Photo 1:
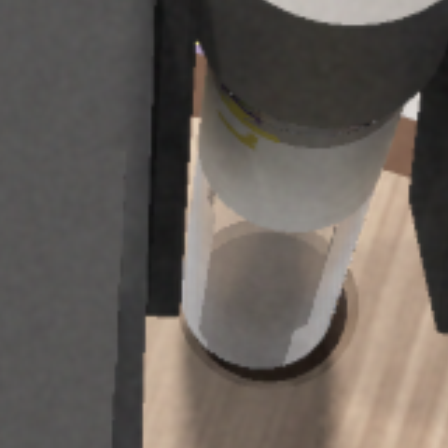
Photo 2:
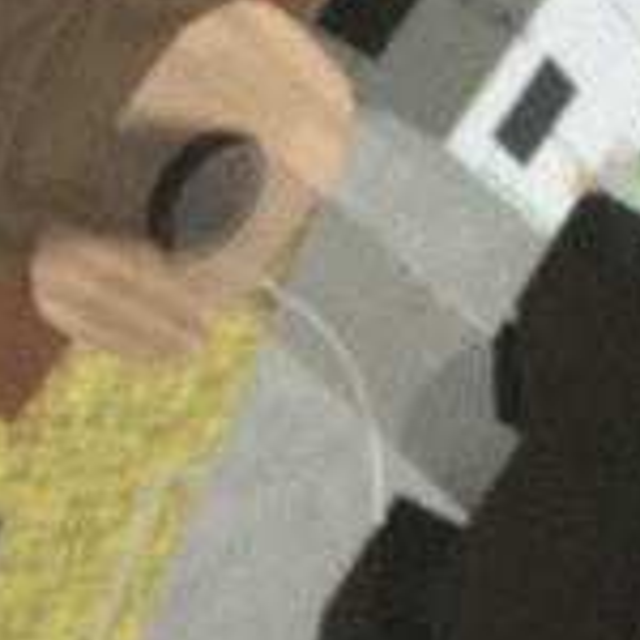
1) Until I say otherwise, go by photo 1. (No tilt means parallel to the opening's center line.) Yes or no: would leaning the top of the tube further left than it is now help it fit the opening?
yes
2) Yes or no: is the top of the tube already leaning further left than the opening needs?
no
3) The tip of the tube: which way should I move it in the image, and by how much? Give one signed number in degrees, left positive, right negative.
-5°
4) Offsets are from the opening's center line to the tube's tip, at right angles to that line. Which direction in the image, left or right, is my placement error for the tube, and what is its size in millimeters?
Left, 1 mm
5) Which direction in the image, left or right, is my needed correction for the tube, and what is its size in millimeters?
Right, 1 mm
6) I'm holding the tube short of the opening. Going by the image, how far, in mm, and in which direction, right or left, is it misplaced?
1 mm, left
